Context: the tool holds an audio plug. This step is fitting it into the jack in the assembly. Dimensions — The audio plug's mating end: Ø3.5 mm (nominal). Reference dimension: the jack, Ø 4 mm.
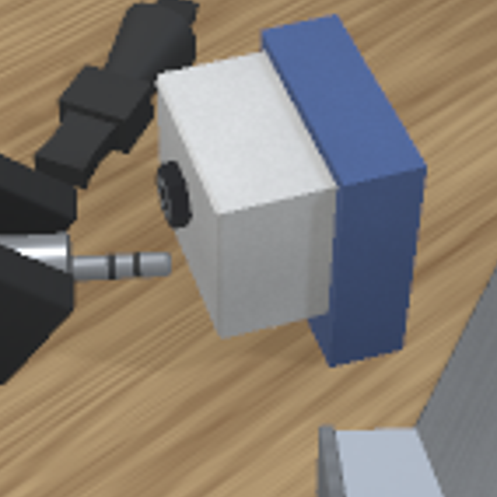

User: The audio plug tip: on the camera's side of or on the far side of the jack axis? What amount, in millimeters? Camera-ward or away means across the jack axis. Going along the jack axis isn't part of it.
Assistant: Can't tell exactly from this view: probably between 14.0 mm to the camera's side and 2.0 mm to the camera's side. I'd look again from closer, or from another side.
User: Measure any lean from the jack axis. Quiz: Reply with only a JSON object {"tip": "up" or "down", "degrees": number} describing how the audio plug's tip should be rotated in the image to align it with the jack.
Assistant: {"tip": "up", "degrees": 10}
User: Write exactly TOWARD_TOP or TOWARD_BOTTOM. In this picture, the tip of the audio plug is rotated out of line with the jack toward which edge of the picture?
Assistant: TOWARD_BOTTOM
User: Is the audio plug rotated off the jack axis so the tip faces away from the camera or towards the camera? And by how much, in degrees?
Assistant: Can't tell exactly from this view: probably between 31 deg towards and 4 deg away. A closer look or another angle would help.
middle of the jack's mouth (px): [163, 197]
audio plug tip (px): [171, 263]
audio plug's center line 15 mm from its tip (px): [63, 269]
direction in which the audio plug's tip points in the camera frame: [1.00, -0.06, -0.02]
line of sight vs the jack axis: 80 deg
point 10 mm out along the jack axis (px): [97, 212]
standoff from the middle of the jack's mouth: 2.9 mm
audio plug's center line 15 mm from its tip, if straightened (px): [66, 288]
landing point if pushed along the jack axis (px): [191, 258]
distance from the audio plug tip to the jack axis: 13.6 mm
